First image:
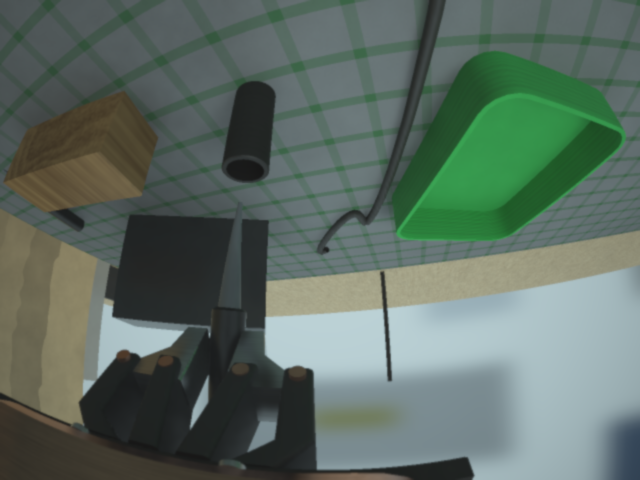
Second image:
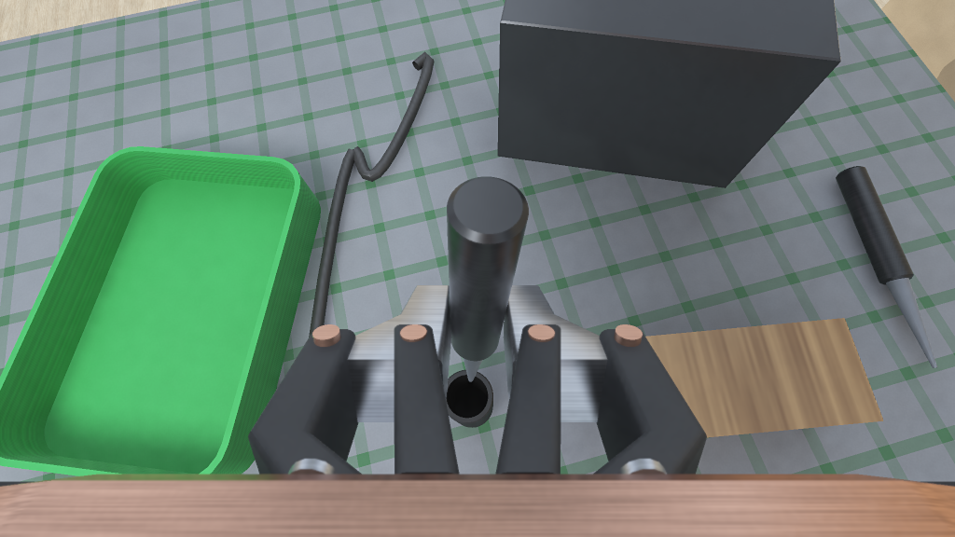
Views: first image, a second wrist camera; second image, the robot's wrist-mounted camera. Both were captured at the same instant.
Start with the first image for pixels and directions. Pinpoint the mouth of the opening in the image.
[245, 170]
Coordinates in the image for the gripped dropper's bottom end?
[240, 202]
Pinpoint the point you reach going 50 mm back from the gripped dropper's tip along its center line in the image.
[227, 343]
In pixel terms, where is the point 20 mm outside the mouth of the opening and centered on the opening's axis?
[240, 219]
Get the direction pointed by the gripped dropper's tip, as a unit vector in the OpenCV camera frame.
[0.04, -0.96, 0.27]
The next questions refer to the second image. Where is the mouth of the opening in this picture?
[467, 396]
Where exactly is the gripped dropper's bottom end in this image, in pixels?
[470, 379]
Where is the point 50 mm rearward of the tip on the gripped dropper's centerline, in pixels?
[476, 320]
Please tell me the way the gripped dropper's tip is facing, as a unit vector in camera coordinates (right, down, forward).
[-0.04, 0.48, 0.88]
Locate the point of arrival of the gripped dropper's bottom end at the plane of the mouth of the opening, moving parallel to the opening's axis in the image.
[472, 383]
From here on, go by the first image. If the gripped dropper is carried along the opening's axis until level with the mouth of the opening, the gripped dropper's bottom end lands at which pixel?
[243, 177]
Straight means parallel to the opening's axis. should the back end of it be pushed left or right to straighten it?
right
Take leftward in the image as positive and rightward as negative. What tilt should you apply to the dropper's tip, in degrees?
1.6°
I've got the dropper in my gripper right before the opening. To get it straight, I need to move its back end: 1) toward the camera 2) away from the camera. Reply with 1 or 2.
1
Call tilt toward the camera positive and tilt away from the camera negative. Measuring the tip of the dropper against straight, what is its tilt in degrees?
+8.5°
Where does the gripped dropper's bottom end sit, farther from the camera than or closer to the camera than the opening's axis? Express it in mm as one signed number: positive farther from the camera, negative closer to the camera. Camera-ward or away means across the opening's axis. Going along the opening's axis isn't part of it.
4.5
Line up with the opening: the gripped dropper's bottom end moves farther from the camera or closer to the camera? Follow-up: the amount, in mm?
Closer, 4.5 mm
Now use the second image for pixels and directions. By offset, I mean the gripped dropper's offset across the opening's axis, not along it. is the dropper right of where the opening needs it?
yes
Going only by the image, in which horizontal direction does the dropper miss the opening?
Rightward
